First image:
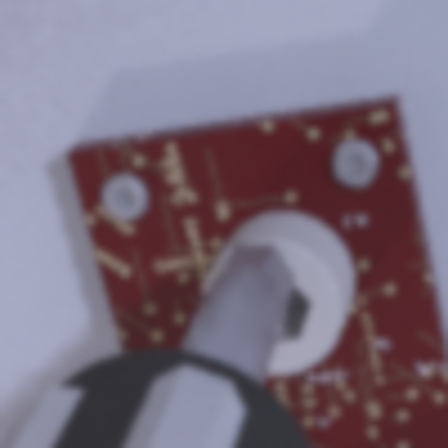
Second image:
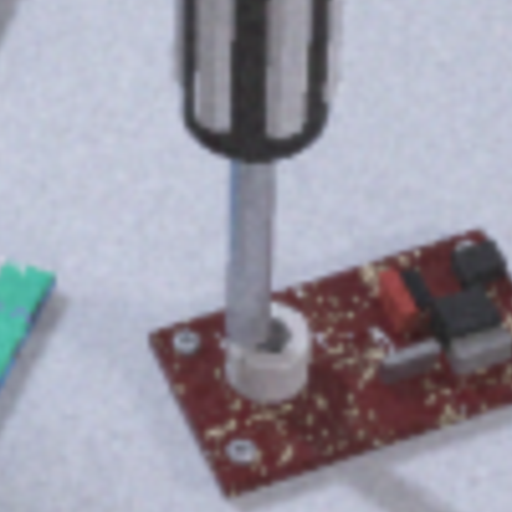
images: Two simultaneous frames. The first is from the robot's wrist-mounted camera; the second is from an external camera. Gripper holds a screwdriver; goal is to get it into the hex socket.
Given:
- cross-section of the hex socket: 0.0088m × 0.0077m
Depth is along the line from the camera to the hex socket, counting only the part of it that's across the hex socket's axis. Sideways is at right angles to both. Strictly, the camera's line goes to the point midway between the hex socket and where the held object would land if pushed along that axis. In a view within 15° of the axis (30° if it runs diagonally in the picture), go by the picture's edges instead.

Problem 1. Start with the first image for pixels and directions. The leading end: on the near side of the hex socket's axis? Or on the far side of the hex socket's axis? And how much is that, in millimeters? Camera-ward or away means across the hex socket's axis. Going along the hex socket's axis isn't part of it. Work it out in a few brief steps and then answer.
The first image: leading end at (258, 276), hex socket at (272, 309)
The second image: leading end at (247, 333), hex socket at (269, 334)
Let g be the gap along the axis, d the offset away from the first image's camera, and s the offset to the right in the first image
s ≈ -2.9 mm
In the first image it looks -2.3 mm out along the axis: 0.35 g + 0.94 d + 0.02 s = -2.3
In the second image it looks -0.1 mm out along the axis: 0.59 g - 0.18 d + 0.79 s = -0.1
Solving: g = 2.7 mm, d = -3.4 mm
So: 3.4 mm to the near side
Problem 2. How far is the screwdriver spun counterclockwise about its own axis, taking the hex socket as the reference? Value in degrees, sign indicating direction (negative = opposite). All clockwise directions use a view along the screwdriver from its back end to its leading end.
-8
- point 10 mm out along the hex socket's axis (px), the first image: (256, 339)
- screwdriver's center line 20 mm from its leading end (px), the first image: (234, 337)
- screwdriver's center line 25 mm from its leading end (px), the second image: (250, 243)
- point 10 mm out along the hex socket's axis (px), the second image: (272, 301)
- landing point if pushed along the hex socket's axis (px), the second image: (246, 342)
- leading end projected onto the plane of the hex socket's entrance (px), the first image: (262, 268)
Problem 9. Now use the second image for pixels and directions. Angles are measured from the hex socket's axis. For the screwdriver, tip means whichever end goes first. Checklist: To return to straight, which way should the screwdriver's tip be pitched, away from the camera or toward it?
The tip should be pitched 3° away from the camera.
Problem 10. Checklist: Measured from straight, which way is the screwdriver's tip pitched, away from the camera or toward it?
The tip is pitched 3° toward the camera.
